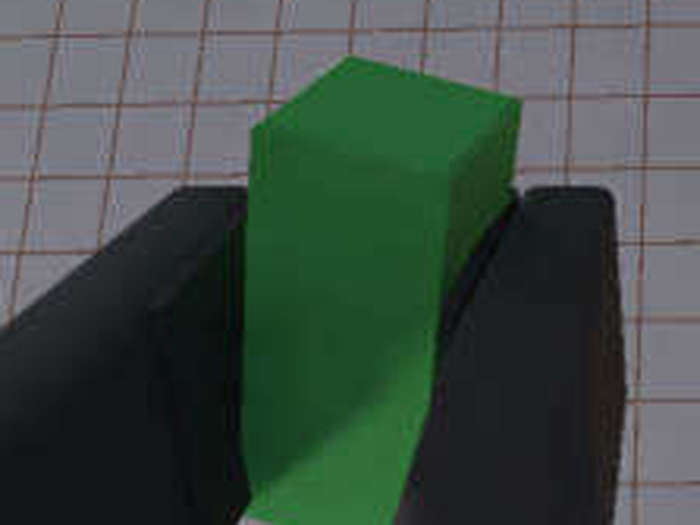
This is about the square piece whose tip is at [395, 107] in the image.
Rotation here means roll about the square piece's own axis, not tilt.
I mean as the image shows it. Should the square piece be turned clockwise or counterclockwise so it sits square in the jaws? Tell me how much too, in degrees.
8° counterclockwise
